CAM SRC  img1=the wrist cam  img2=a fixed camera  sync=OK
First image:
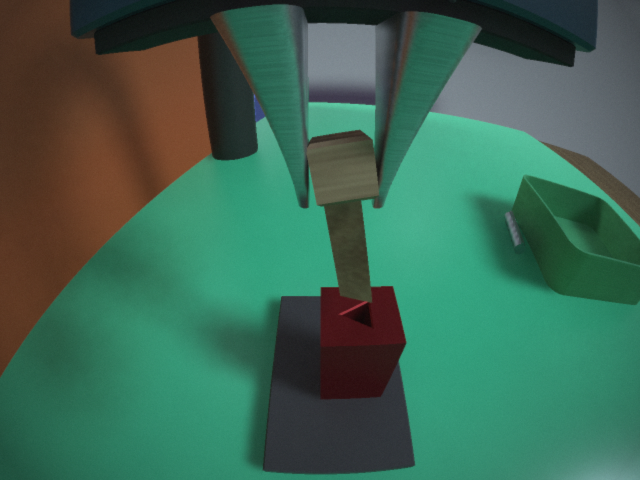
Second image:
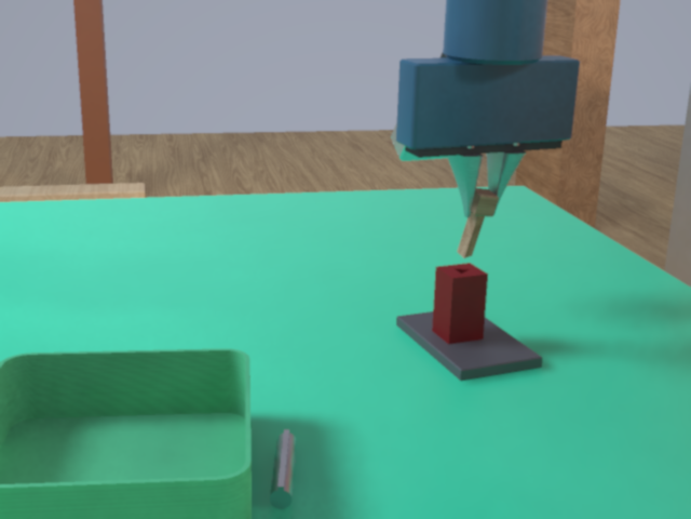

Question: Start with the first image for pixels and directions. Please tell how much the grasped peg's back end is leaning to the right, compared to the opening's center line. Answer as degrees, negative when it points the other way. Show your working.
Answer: Tip at (360, 293)
30 mm back along its center line: (347, 203)
If it were straight, that would be at (370, 210)
The difference has a component of 24.4 px to the left
At about 3.99 px/mm, that's 24.4 / 3.99 = 6.1 mm
Its back end leans asin(6.1 / 30) = 12° that way, so its tip points to the right
Answer: -12
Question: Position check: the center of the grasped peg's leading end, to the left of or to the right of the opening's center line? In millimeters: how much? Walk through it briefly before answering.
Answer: Tip at (360, 293), opening at (360, 313)
Gap along the axis ≈ 10.3 mm
Pushed straight in, it lands at (357, 313)
Its miss has a component of 3.6 px to the left
Scale that way ≈ 2.95 px/mm
Offset = 3.6 / 2.95 = 1.2 mm
Answer: 1.2 mm left
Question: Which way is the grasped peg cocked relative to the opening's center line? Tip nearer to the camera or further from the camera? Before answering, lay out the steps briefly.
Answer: If it were straight, the grasped peg would be seen about 42° from end-on
It's seen about 50° from end-on
Its back end leans 50 - 42 = 8° further from the camera, so its tip points nearer to the camera
Answer: Nearer
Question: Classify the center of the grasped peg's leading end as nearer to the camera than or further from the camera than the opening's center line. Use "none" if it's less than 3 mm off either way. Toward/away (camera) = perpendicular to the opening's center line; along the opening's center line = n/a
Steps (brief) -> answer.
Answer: The first image: tip at (360, 293), opening at (360, 313)
The second image: tip at (464, 255), opening at (461, 270)
Let g be the gap along the axis, d the offset away from the first image's camera, and s the offset to the right in the first image
s ≈ -1.2 mm
In the first image it looks 6.1 mm out along the axis: 0.62 g + 0.79 d + 0.01 s = 6.1
In the second image it looks 10.0 mm out along the axis: 0.95 g - 0.31 d - 0.1 s = 10.0
Solving: g = 10.3 mm, d = -0.3 mm
Answer: none
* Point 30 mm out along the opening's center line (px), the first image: (371, 243)
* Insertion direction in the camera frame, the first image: [0.00, 0.80, 0.61]
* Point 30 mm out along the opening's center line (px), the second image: (464, 228)
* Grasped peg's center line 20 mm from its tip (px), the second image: (472, 229)
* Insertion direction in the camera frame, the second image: [-0.02, 0.95, 0.31]
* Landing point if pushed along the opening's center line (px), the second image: (463, 270)
